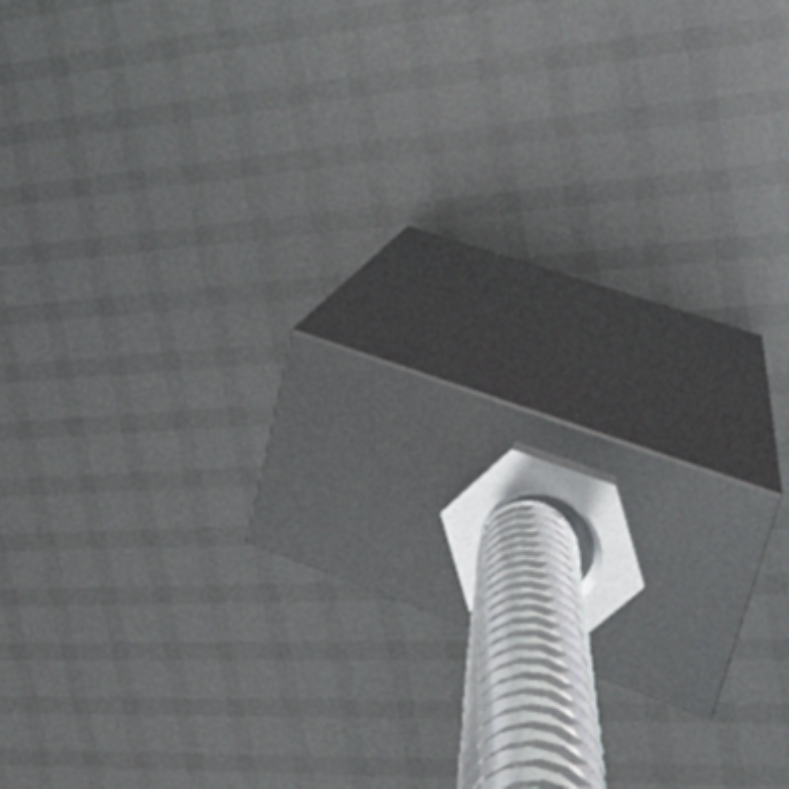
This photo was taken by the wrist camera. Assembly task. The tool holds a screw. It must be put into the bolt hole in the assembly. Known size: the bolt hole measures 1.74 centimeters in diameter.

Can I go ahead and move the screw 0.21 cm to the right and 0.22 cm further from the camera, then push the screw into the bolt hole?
No. Swing the screw's rear end 9° to the left and 9° further from the camera, pivoting on its tip. Then make that move, and slide it straight in.
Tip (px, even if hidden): (527, 548)
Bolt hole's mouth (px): (540, 549)
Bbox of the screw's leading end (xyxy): [482, 503, 572, 593]
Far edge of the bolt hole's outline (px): (526, 595)
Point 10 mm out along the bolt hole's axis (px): (529, 588)
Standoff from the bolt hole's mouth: 0.42 cm
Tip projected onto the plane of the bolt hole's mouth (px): (531, 533)
